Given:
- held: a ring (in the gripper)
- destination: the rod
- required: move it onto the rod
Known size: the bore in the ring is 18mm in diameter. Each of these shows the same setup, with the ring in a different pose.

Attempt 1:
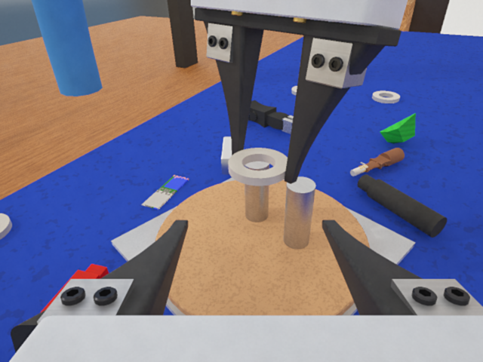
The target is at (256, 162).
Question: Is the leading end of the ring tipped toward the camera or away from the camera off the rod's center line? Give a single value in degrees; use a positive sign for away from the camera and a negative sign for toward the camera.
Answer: -1

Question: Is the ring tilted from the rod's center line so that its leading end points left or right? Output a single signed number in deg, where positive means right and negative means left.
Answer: -1

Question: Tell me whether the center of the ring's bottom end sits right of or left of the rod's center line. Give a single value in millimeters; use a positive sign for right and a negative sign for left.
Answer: 1.1

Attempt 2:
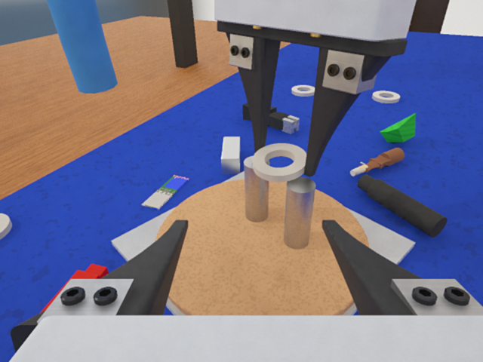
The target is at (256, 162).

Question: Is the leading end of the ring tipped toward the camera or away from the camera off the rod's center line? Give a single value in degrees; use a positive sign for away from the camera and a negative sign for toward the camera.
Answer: 6

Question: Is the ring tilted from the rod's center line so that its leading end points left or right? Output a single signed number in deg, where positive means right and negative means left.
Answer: 5

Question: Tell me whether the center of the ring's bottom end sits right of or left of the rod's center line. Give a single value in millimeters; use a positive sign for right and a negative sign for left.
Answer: 14.1

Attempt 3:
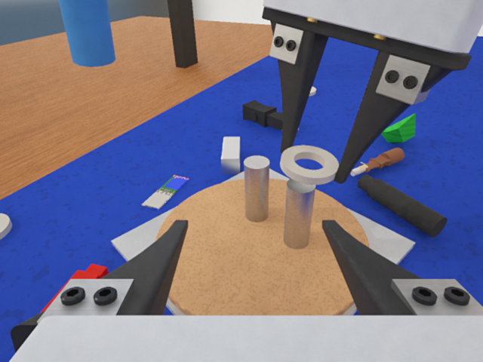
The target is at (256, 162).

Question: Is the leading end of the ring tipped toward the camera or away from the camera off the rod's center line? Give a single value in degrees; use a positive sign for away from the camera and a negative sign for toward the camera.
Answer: 3

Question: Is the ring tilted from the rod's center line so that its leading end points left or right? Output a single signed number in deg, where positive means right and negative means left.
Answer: -5

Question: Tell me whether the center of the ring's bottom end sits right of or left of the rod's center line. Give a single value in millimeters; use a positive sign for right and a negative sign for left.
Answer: 30.6

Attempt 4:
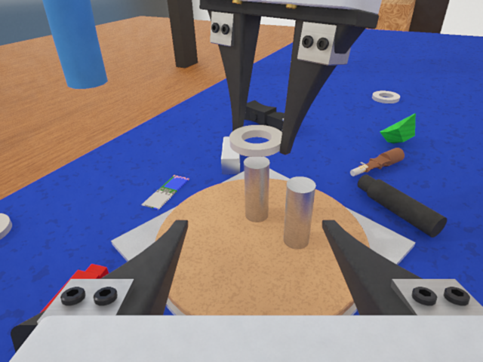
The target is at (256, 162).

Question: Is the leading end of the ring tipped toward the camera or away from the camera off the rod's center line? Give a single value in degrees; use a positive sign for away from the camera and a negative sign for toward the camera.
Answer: 0

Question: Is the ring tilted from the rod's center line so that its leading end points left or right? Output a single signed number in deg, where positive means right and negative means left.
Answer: 0

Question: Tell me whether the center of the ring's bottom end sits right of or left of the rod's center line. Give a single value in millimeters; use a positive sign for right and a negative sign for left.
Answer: 0.0

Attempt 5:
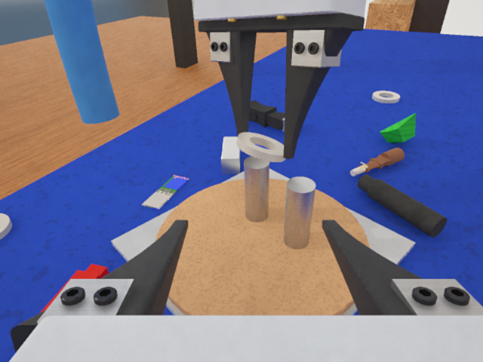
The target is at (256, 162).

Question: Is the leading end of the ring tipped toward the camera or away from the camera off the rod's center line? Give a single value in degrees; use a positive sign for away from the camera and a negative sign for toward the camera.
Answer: -9

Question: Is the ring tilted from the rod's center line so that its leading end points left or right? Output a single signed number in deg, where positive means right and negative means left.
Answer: -18

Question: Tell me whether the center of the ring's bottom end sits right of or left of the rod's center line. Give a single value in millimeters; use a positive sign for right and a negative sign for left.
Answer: 2.6

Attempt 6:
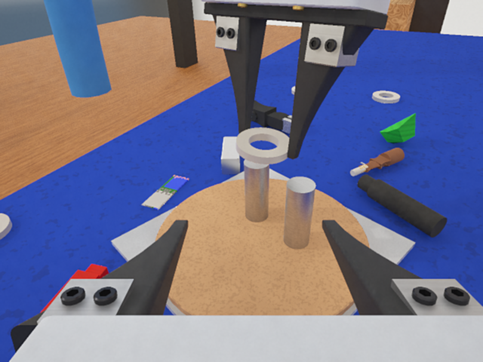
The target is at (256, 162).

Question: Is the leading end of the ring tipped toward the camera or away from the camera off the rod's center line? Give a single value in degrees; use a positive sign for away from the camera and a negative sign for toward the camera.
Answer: 4

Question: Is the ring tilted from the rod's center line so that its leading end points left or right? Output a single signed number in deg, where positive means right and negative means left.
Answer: -4

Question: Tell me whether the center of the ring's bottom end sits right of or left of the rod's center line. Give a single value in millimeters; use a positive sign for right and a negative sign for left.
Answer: 3.9

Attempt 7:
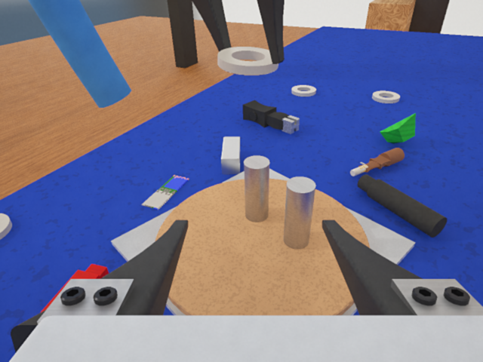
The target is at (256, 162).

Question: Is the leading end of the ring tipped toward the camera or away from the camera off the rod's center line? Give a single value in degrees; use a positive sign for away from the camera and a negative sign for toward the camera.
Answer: 3

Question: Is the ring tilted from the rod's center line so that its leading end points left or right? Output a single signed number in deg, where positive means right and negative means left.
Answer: -4

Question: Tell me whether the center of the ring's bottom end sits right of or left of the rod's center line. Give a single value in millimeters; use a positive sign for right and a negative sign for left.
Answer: -4.6

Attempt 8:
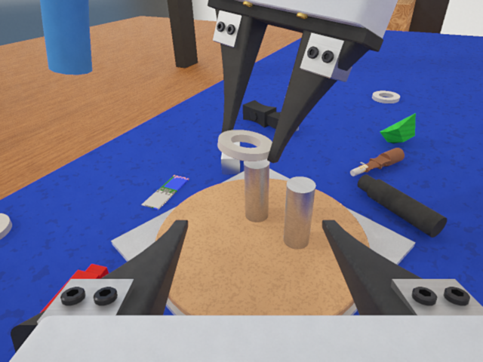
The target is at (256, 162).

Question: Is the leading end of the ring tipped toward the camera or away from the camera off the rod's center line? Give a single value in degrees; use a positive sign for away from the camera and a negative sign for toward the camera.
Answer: -3

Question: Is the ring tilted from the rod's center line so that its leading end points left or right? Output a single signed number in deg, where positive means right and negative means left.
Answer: -10

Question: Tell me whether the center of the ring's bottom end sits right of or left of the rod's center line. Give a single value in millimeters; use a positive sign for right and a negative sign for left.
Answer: -7.0
